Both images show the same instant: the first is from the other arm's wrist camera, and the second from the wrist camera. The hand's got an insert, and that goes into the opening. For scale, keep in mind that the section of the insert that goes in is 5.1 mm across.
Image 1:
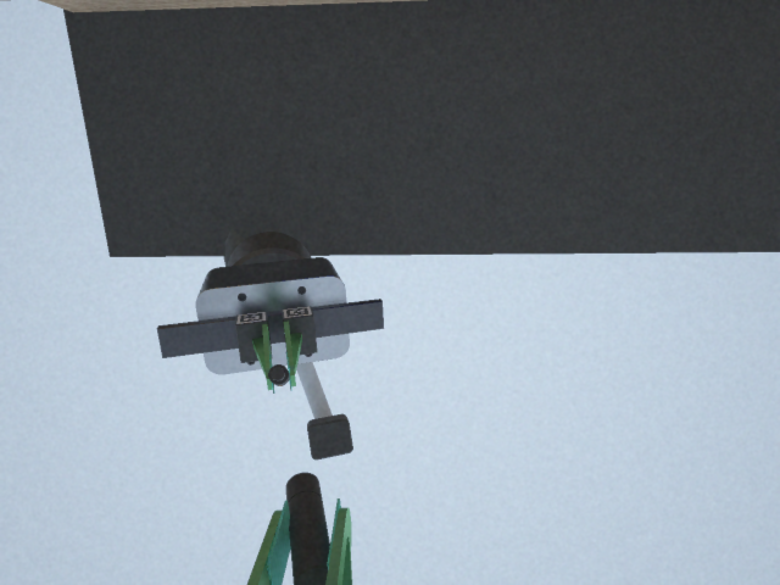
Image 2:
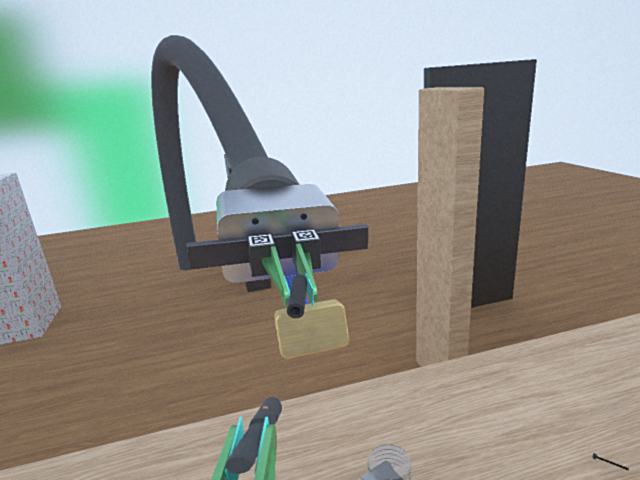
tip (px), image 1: (277, 373)
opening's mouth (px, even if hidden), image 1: (302, 486)
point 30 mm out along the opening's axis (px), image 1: (294, 425)
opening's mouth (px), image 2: (295, 311)
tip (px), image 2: (274, 403)
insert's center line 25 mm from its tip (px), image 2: (263, 422)
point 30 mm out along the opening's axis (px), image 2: (290, 347)
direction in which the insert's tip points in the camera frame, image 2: [0.04, 0.13, 0.99]
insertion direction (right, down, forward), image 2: [0.03, -0.40, 0.91]
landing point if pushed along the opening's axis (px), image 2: (288, 318)
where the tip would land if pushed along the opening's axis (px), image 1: (287, 476)

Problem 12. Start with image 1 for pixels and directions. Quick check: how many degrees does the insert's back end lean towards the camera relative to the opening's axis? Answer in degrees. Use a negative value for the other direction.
-31

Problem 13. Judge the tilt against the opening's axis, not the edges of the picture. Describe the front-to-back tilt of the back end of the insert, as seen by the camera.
Leaning away from the camera

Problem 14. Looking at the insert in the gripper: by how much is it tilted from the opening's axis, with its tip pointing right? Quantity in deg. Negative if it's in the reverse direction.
-1

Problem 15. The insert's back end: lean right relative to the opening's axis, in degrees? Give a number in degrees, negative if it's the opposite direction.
1

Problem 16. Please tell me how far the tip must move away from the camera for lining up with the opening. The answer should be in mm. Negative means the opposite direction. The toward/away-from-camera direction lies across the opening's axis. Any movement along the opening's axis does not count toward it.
4.3

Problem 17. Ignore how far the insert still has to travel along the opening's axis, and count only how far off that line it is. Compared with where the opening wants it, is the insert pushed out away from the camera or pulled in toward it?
Pulled in
